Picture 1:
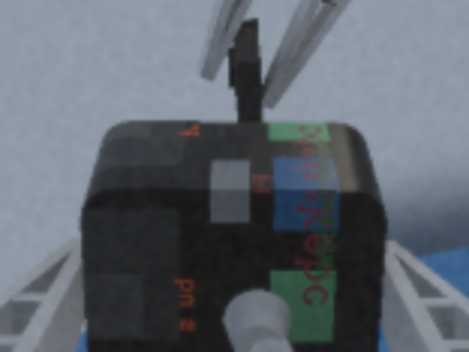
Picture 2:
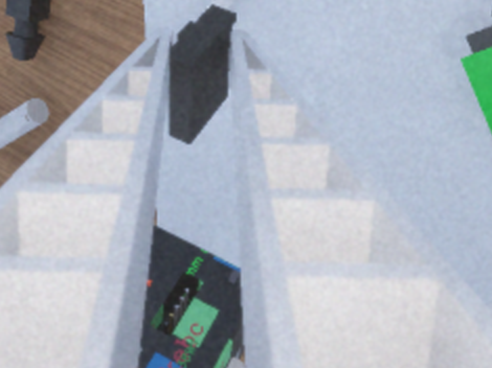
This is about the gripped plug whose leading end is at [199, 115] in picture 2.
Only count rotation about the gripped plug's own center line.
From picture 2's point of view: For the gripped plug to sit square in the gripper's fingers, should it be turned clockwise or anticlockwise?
Anticlockwise
